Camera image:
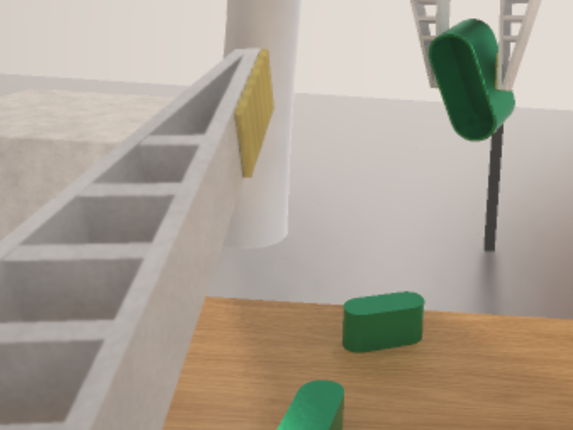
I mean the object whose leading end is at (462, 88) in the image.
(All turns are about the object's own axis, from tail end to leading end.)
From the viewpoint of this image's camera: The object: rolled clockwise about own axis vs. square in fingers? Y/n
no
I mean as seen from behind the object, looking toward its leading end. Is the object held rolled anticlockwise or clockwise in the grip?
clockwise
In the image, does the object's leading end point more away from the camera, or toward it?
toward
